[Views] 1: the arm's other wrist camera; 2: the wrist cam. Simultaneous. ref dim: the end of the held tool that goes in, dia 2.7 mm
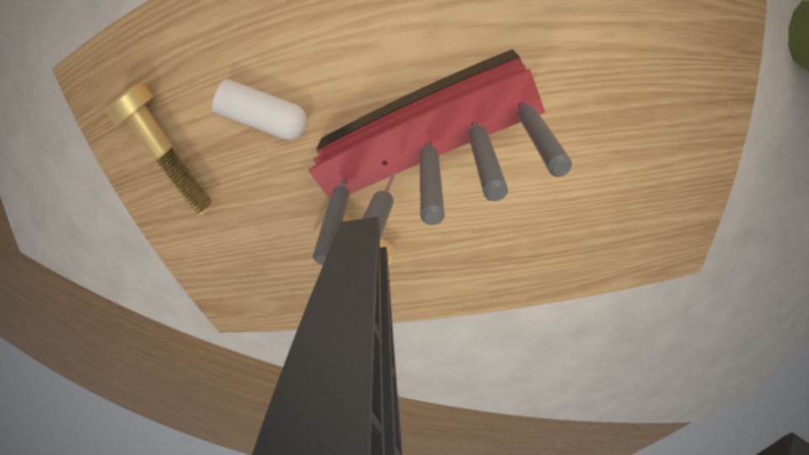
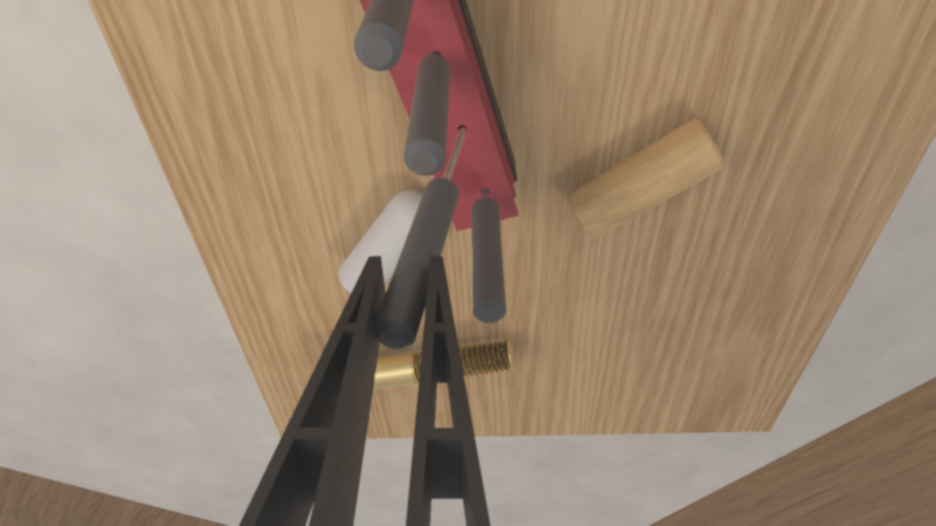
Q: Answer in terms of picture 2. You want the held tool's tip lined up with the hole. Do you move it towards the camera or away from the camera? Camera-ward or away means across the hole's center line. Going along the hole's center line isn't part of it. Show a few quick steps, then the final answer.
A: Picture 2: leading end at (464, 127), hole at (462, 129)
Picture 1: leading end at (394, 172), hole at (384, 163)
Let g be the gap along the axis, d the offset away from picture 2's camera, and s the offset to the right in picture 2
s ≈ 0.6 mm
In picture 2 it looks -0.7 mm out along the axis: 0.46 g + 0.89 d = -0.7
In picture 1 it looks 6.7 mm across the axis (right is positive): -0.95 d + 0.3 s = 6.7
Solving: g = 11.8 mm, d = -6.9 mm
Answer: away
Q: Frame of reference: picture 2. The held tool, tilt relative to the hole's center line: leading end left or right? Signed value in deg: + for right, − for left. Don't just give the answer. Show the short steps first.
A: Leading end at (464, 127)
50 mm back along its center line: (433, 216)
If it were straight, that would be at (463, 207)
The difference has a component of 29.6 px left
At about 3.38 px/mm, that's 29.6 / 3.38 = 8.8 mm
Its tail end leans asin(8.8 / 50) = 10° that way, so its leading end points right
Answer: 10
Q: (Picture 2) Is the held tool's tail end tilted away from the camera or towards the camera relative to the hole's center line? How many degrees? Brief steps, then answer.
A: Leading end at (464, 127)
50 mm back along its center line: (433, 216)
If it were straight, that would be at (463, 207)
The difference has a component of 11.2 px away from the camera
At about 2.75 px/mm, that's 11.2 / 2.75 = 4.1 mm
Its tail end leans asin(4.1 / 50) = 5° that way, so its leading end points towards the camera
Answer: away, 5°
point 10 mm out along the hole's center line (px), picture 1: (383, 171)
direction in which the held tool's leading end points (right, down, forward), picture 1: [0.13, -0.50, 0.86]
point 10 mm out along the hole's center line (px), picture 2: (462, 142)
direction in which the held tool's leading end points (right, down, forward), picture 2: [0.18, -0.70, 0.69]
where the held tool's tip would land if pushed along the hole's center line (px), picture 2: (464, 112)
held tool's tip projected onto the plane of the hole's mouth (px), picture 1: (395, 162)
